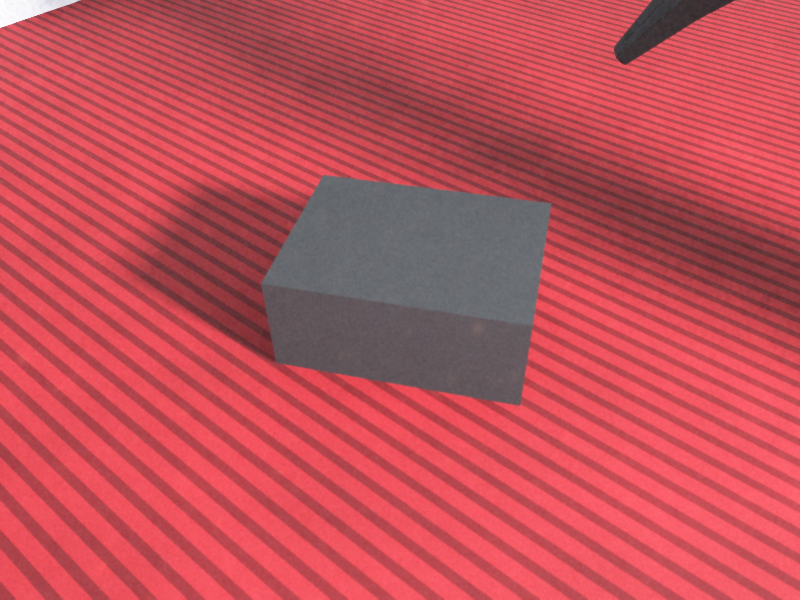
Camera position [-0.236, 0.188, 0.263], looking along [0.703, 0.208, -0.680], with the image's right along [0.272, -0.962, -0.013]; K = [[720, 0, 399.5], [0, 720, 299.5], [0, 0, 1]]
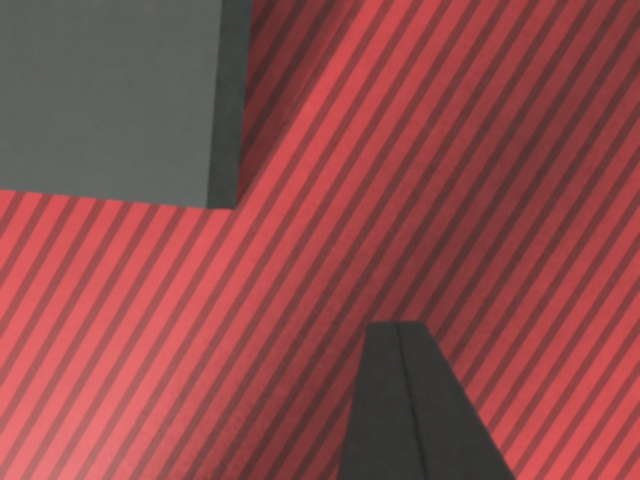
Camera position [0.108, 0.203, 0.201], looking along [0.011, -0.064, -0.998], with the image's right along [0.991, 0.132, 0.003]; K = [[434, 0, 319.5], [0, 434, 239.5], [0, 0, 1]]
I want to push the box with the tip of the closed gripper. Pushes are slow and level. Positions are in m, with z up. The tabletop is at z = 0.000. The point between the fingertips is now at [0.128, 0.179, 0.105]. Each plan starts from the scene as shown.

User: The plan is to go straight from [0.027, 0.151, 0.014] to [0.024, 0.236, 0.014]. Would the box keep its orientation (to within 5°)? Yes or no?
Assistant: Yes

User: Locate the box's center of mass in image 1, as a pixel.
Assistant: [415, 282]

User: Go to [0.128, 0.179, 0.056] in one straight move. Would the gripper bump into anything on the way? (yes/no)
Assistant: no

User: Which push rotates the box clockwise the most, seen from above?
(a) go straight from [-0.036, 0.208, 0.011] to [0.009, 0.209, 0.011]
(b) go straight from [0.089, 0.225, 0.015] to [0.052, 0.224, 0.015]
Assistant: (b)
